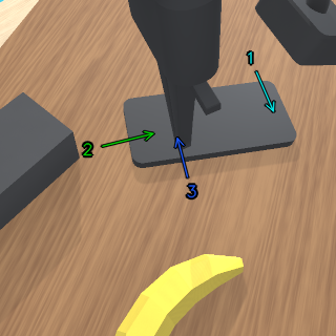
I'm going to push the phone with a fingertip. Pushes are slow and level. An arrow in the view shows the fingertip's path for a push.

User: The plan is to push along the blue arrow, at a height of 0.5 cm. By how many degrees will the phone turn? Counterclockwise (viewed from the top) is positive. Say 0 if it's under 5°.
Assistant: -16
